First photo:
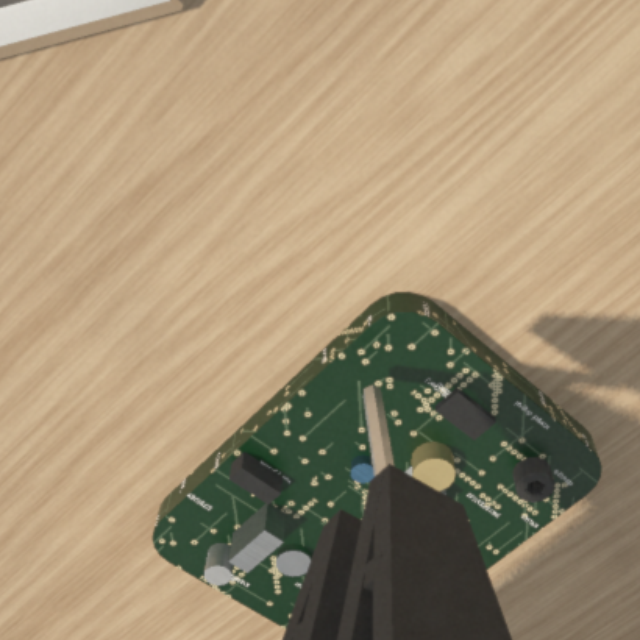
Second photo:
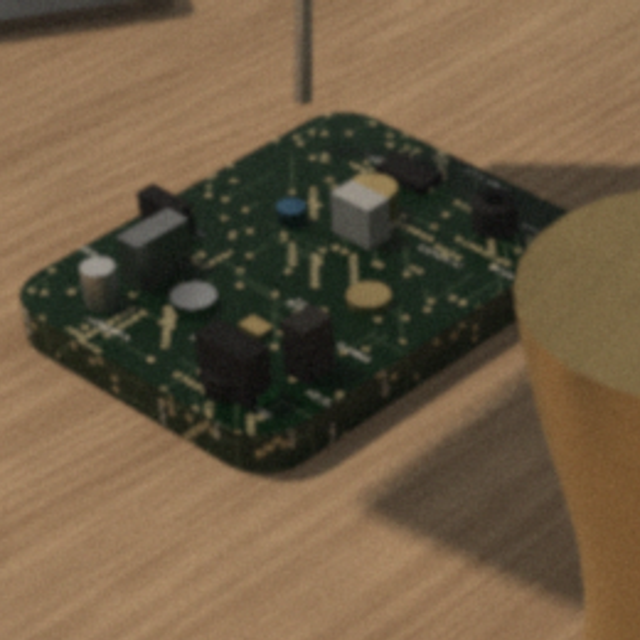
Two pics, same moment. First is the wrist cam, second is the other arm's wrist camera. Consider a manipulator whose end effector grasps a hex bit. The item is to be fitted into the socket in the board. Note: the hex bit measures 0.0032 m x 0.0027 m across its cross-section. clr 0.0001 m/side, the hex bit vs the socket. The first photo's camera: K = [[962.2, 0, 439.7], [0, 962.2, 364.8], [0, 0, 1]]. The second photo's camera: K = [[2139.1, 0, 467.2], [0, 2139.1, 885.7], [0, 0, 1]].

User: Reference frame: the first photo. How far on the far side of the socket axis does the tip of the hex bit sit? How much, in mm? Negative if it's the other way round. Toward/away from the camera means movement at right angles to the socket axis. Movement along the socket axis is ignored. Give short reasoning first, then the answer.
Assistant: The first photo: tip at (371, 392), socket at (535, 488)
The second photo: tip at (303, 100), socket at (494, 198)
Let g be the gap along the axis, d the offset away from the first photo's camera, and s the offset to the right in the first photo
s ≈ -25.8 mm
In the first photo it looks -21.1 mm out along the axis: 0.67 g + 0.74 d + 0.08 s = -21.1
In the second photo it looks 14.8 mm out along the axis: 0.85 g - 0.51 d + 0.1 s = 14.8
Solving: g = 3.2 mm, d = -28.7 mm
So: -28.7

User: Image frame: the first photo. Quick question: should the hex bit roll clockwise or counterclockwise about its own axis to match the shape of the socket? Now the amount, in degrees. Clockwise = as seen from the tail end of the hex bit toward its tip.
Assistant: Unclear from this view: probably between 28° clockwise and 1° counterclockwise. A closer look or another angle would help.

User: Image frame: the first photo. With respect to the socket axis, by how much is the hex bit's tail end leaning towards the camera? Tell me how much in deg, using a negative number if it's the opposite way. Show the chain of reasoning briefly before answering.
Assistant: If it were straight, the hex bit would be seen about 35° from end-on
It's seen about 31° from end-on
Its tail end leans 35 - 31 = 4° closer to the camera, so its tip points farther from the camera
So: +4
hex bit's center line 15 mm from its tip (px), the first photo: (379, 442)
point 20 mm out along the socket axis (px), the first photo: (554, 568)
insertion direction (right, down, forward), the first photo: [-0.07, -0.55, 0.83]
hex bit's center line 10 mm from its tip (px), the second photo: (303, 38)
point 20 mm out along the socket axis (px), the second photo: (495, 75)
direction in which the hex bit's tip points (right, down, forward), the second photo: [-0.06, 0.71, 0.70]
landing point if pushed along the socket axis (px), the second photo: (304, 118)
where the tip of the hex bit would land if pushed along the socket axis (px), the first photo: (371, 381)

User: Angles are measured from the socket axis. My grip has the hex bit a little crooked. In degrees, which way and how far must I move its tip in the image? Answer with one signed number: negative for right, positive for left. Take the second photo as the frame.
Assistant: -4°

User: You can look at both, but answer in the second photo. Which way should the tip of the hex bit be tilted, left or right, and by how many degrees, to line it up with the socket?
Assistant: Right, 4 degrees

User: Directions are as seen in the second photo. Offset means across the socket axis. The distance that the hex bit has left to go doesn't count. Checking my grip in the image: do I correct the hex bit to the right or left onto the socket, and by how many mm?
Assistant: Right, 29.5 mm

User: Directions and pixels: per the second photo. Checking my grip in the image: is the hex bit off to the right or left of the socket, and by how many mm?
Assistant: Left, 29.5 mm
